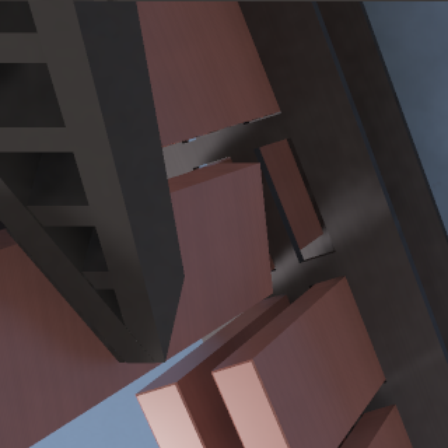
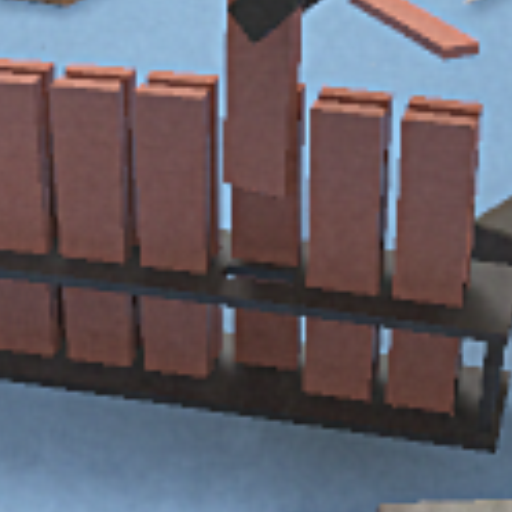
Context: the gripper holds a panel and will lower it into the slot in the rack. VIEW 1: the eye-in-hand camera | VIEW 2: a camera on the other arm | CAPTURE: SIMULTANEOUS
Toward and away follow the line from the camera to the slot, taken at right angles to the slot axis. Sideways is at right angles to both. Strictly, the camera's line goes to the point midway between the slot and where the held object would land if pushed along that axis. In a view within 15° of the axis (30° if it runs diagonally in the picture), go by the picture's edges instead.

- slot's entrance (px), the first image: (295, 201)
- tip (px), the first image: (247, 228)
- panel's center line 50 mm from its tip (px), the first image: (31, 328)
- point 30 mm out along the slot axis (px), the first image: (224, 241)
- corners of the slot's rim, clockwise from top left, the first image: (253, 149), (290, 137), (335, 252), (299, 263)
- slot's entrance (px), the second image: (258, 274)
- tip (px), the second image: (258, 187)
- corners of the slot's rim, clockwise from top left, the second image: (226, 264), (295, 273), (290, 284), (220, 275)
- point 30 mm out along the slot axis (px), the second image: (258, 151)
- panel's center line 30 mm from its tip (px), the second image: (262, 56)
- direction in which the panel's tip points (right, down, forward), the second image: [-0.02, 0.84, 0.55]
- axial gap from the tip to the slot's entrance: 0.0215 m
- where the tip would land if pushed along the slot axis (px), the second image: (258, 274)
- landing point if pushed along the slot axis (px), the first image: (295, 201)
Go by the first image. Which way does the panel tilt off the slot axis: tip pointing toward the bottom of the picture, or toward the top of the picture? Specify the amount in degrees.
down, 2°
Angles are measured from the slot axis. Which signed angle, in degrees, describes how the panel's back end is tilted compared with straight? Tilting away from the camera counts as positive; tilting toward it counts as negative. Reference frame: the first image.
+2°
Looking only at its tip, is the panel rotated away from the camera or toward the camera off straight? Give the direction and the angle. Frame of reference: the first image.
Toward the camera, 2°
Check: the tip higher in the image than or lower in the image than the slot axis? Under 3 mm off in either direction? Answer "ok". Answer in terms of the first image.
ok
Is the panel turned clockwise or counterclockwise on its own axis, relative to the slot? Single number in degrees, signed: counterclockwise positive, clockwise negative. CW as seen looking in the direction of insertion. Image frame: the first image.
-17
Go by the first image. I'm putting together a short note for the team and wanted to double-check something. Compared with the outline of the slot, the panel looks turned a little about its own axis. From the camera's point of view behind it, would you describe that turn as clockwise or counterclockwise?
Clockwise
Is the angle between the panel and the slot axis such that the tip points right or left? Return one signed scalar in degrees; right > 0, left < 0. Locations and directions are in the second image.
-2
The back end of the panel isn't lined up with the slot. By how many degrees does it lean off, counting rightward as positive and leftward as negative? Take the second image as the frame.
+2°
